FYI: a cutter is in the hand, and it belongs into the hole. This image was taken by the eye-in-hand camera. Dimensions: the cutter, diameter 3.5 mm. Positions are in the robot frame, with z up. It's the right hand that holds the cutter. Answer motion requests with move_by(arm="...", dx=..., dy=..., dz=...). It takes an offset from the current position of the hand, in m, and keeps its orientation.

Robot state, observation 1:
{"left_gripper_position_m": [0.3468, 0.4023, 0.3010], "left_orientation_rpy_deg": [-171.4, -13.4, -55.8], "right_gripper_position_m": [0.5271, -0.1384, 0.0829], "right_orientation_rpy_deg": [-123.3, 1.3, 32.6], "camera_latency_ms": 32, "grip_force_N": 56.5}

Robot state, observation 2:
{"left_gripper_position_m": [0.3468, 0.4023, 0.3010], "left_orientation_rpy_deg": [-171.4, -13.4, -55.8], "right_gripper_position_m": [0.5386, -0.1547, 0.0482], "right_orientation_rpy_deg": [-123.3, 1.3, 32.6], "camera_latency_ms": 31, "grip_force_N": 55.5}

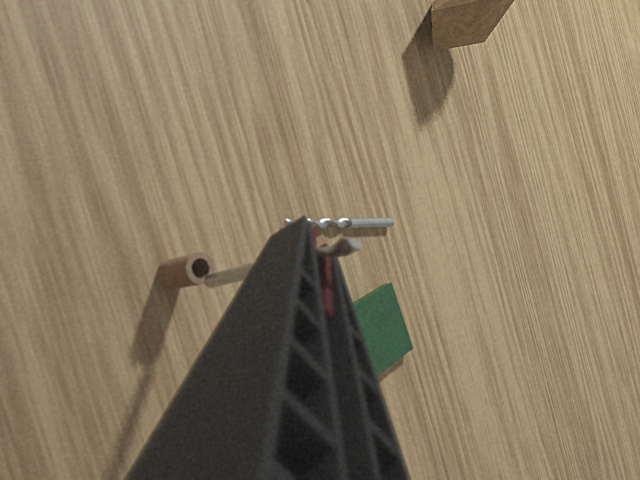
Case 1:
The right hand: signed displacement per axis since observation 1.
[0.0115, -0.0163, -0.0347]
